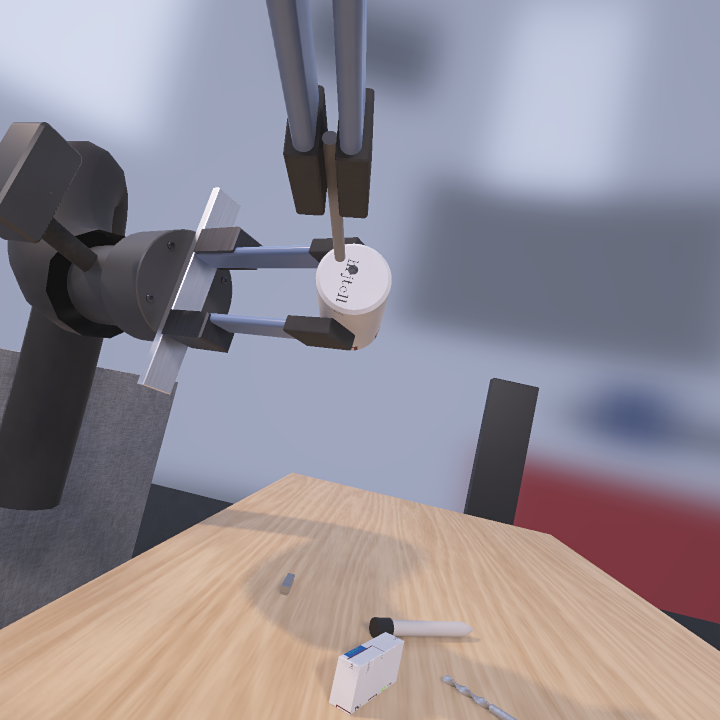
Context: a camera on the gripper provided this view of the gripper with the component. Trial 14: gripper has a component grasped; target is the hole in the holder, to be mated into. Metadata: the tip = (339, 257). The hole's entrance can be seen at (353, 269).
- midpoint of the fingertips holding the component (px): (334, 184)
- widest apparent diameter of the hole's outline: 10 px
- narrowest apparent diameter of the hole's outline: 10 px
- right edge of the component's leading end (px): (345, 257)
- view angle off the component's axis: 25°
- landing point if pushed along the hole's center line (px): (339, 282)

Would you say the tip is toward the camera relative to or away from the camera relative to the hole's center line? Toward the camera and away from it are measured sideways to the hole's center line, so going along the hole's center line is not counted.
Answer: toward

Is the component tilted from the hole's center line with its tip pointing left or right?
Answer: right

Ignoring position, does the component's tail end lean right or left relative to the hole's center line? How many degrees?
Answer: 2° left
